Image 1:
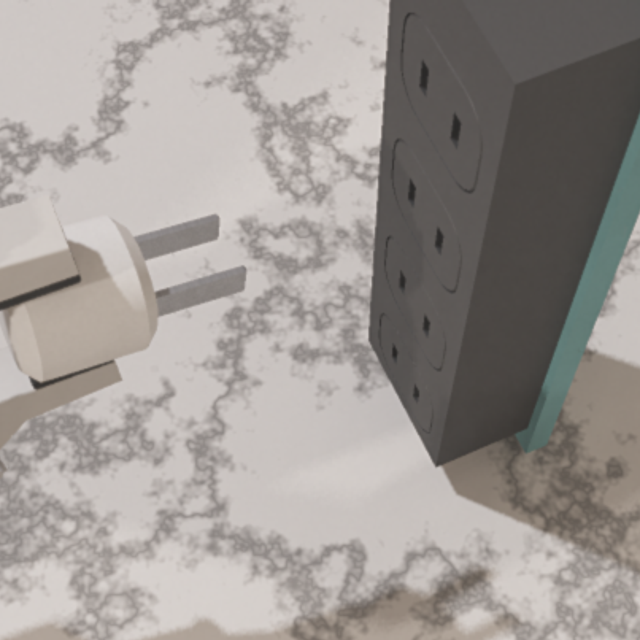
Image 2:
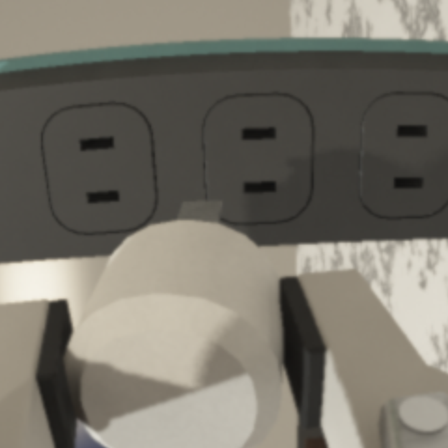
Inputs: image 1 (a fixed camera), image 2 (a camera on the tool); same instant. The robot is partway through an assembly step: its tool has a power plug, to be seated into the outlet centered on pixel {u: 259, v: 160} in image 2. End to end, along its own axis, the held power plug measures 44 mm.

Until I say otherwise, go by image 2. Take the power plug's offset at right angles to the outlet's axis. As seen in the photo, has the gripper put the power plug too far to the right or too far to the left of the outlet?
It has put it too far to the left.
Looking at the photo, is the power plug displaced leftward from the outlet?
Yes
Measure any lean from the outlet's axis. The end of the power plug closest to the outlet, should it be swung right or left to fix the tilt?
It should be swung left.
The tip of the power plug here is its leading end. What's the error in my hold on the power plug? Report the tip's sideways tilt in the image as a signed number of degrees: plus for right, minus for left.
8°
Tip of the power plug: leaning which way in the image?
Right
